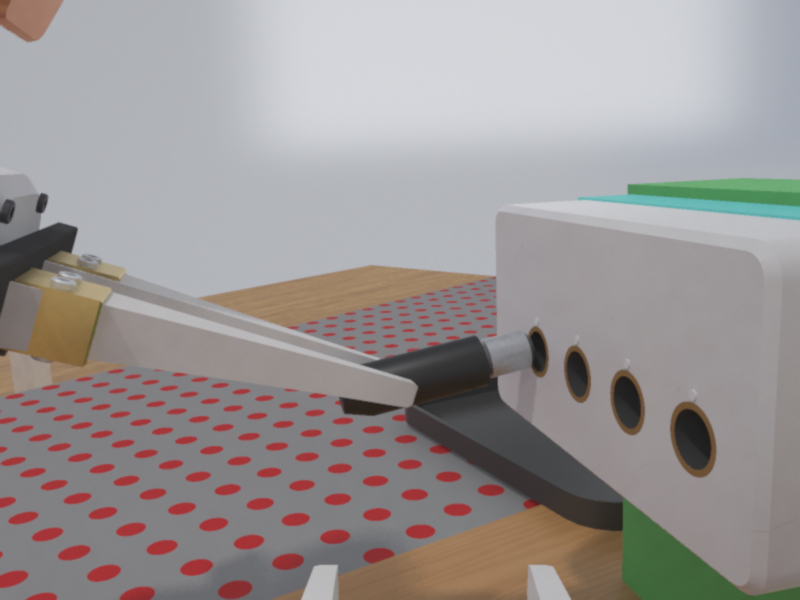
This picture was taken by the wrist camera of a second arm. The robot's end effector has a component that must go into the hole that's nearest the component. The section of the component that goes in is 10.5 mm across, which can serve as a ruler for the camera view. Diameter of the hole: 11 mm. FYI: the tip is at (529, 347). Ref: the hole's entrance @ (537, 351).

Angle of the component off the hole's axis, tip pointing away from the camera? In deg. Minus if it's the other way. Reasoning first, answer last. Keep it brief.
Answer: If it were straight, the component would be seen about 67° from end-on
It's seen about 71° from end-on
Its tail end leans 71 - 67 = 4° away from the camera, so its tip points towards the camera
Answer: -4
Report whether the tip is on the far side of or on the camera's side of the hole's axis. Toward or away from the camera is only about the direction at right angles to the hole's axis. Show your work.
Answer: Tip at (529, 347), hole at (537, 351)
Gap along the axis ≈ 0.7 mm
Pushed straight in, it lands at (531, 347)
Its miss has a component of 5.3 px away from the camera
Scale that way ≈ 1.49 px/mm
Offset = 5.3 / 1.49 = 3.6 mm
Answer: Far side
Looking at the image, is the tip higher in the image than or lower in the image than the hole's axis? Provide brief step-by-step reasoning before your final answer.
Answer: Tip at (529, 347), hole at (537, 351)
Gap along the axis ≈ 0.7 mm
Pushed straight in, it lands at (531, 347)
Its miss has a component of 5.2 px up in the image
Scale that way ≈ 3.79 px/mm
Offset = 5.2 / 3.79 = 1.4 mm
Answer: Higher
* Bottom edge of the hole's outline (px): (540, 372)
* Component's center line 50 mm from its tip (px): (348, 395)
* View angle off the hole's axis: 67 deg
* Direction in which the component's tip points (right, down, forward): [0.95, -0.23, 0.19]
